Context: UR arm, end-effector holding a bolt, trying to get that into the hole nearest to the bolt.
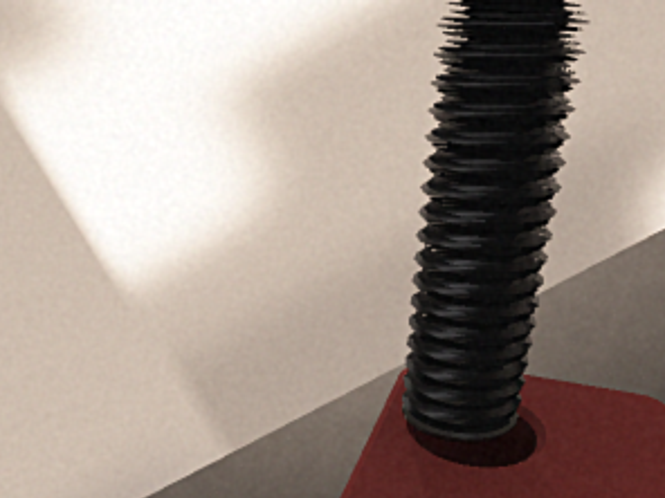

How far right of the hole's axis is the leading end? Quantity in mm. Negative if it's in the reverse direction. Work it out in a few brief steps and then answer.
Leading end at [458, 416], hole at [476, 426]
Gap along the axis ≈ 0.8 mm
Pushed straight in, it lands at [458, 421]
Its miss has a component of 18.9 px left
Scale that way ≈ 7.43 px/mm
Offset = 18.9 / 7.43 = 2.5 mm
=> -2.5
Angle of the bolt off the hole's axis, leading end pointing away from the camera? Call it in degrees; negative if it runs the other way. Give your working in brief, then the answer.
Leading end at [458, 416]
30 mm back along its center line: [491, 180]
If it were straight, that would be at [492, 186]
The difference has a component of 6.9 px away from the camera
At about 2.74 px/mm, that's 6.9 / 2.74 = 2.5 mm
Its tail end leans asin(2.5 / 30) = 5° that way, so its leading end points toward the camera
=> -5
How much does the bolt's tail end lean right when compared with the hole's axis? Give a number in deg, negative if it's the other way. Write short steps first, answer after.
Leading end at [458, 416]
30 mm back along its center line: [491, 180]
If it were straight, that would be at [492, 186]
The difference has a component of 2.2 px left
At about 8.93 px/mm, that's 2.2 / 8.93 = 0.2 mm
Its tail end leans asin(0.2 / 30) = 0° that way
=> 0
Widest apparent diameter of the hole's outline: 125 px
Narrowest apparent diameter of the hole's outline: 66 px
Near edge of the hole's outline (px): [471, 461]
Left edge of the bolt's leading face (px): [405, 409]
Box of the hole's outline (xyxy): [414, 394, 538, 462]
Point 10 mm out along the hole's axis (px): [487, 359]
